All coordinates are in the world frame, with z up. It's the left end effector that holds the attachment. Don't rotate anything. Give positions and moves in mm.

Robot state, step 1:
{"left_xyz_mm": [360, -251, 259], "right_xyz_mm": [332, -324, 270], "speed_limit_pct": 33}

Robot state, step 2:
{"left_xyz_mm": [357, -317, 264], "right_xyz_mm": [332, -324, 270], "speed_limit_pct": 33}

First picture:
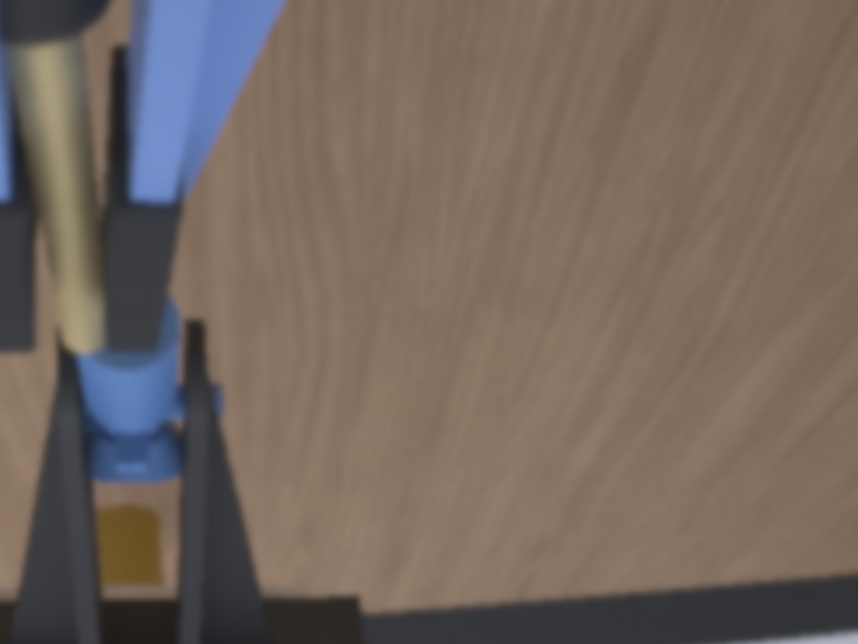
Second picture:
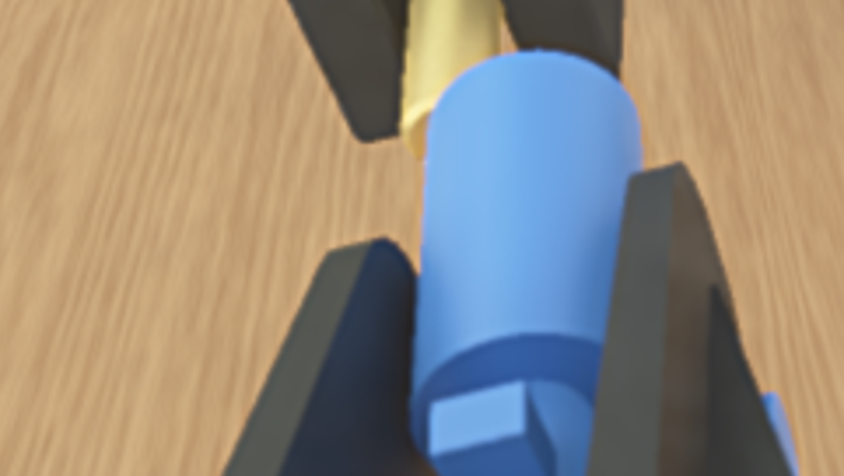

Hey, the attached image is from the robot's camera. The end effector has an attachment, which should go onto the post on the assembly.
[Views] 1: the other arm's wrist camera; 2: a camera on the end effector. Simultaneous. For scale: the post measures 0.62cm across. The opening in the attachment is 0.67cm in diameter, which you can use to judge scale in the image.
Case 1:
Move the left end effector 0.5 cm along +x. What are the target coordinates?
[362, -317, 264]
